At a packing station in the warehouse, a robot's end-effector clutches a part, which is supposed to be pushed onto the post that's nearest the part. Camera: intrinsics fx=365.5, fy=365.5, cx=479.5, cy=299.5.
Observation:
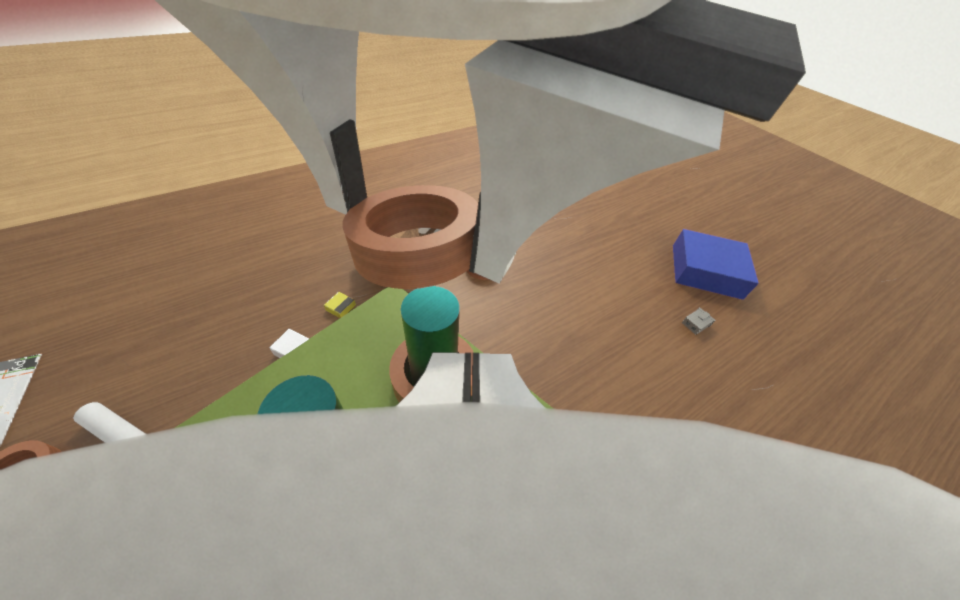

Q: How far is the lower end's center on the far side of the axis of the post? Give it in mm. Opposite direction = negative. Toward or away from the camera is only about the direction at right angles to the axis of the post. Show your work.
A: Lower end at [418, 249], post at [430, 307]
Gap along the axis ≈ 23.2 mm
Pushed straight on, it lands at [422, 304]
Its miss has a component of 3.6 px further from the camera
Scale that way ≈ 2.43 px/mm
Offset = 3.6 / 2.43 = 1.5 mm
Answer: 1.5
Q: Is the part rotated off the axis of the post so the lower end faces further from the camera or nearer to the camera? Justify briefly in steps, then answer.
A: Lower end at [418, 249]
10 mm back along its center line: [412, 216]
If it were straight, that would be at [416, 219]
The difference has a component of 4.1 px further from the camera
At about 2.47 px/mm, that's 4.1 / 2.47 = 1.7 mm
Its rear end leans asin(1.7 / 10) = 10° that way, so its lower end points nearer to the camera
Answer: Nearer
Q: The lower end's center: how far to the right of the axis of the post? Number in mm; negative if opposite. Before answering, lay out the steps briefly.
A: Lower end at [418, 249], post at [430, 307]
Gap along the axis ≈ 23.2 mm
Pushed straight on, it lands at [422, 304]
Its miss has a component of 7.2 px to the left
Scale that way ≈ 3.17 px/mm
Offset = 7.2 / 3.17 = 2.3 mm
Answer: -2.3
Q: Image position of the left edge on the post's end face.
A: [400, 309]
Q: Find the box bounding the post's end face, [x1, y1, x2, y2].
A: [400, 286, 459, 331]
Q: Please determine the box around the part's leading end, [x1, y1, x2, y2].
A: [353, 219, 481, 289]
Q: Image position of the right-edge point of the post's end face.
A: [459, 305]
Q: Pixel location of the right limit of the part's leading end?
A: [480, 242]
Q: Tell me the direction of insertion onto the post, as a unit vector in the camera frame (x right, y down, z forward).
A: [-0.07, 0.64, 0.76]
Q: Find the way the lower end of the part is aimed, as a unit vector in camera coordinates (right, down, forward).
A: [0.03, 0.75, 0.66]
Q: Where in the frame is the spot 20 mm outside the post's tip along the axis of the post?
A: [427, 261]
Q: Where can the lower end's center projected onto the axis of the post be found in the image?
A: [427, 253]
